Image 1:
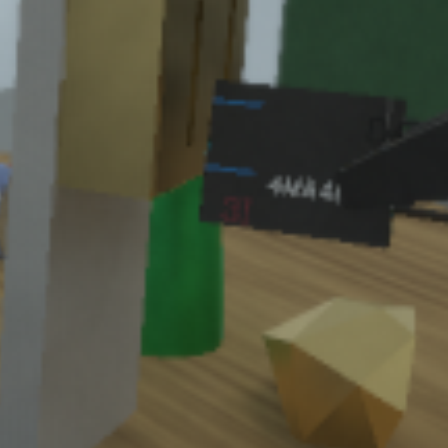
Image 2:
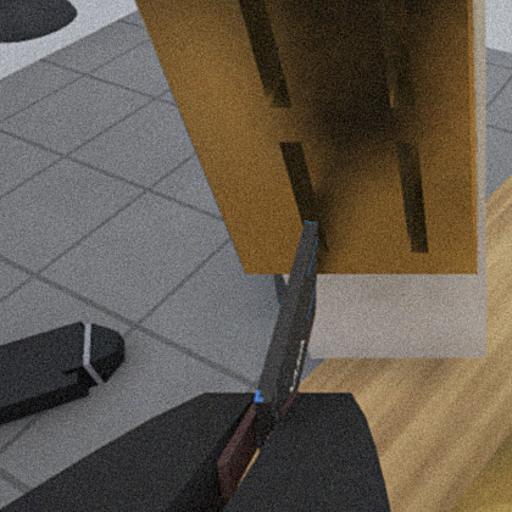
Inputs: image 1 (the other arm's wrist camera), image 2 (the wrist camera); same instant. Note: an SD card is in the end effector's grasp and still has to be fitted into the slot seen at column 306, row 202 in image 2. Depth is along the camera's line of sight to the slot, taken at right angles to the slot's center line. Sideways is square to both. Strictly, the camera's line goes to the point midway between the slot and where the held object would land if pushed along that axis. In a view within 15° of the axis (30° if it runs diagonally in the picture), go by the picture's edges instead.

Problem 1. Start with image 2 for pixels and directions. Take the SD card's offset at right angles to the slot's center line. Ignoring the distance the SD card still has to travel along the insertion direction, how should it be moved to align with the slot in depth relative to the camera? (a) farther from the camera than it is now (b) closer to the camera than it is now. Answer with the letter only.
b
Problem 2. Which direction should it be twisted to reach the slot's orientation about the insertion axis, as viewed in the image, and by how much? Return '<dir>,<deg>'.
counterclockwise,11.1
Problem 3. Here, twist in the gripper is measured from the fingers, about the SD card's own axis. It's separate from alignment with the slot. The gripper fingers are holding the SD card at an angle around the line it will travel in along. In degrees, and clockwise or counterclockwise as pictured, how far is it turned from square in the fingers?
11.1 degrees, clockwise
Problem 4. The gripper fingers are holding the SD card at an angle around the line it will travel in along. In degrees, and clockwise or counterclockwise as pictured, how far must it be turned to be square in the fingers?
11.1 degrees, counterclockwise
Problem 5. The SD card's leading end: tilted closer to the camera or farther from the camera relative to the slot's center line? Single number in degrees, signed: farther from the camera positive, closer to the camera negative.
1.3
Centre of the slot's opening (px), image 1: [194, 72]
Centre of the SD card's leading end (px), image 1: [208, 150]
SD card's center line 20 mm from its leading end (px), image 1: [324, 164]
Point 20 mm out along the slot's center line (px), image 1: [309, 86]
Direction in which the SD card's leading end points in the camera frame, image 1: [-0.92, -0.11, 0.38]
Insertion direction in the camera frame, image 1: [-0.91, -0.12, 0.40]
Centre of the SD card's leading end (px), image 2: [311, 269]
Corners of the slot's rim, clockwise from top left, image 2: [278, 142], [301, 142], [329, 252], [310, 252]
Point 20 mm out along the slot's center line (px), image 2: [275, 298]
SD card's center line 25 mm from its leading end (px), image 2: [277, 399]
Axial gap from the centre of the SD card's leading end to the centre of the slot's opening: 3.7 mm
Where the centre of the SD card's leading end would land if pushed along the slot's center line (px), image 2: [315, 253]
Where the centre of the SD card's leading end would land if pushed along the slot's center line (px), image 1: [187, 147]
